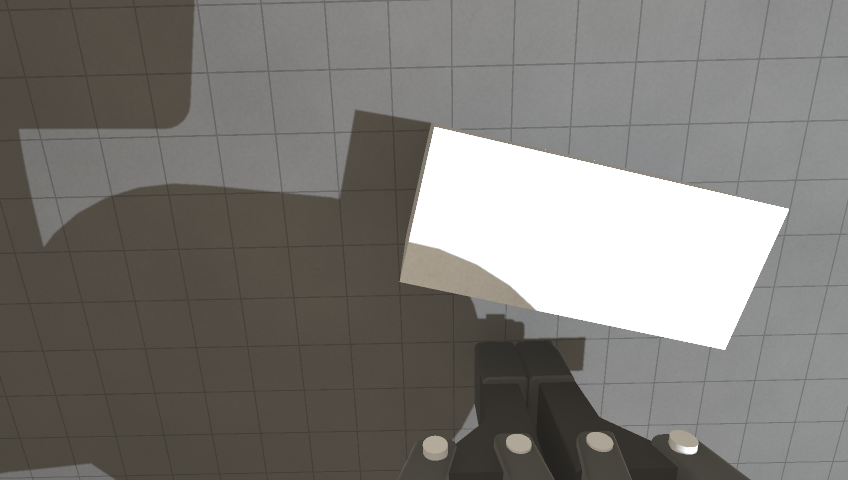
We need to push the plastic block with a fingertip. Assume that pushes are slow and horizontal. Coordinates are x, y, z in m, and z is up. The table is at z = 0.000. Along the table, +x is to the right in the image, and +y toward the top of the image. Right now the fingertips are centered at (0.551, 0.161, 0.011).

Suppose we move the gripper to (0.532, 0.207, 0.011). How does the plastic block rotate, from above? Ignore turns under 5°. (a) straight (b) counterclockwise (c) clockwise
c
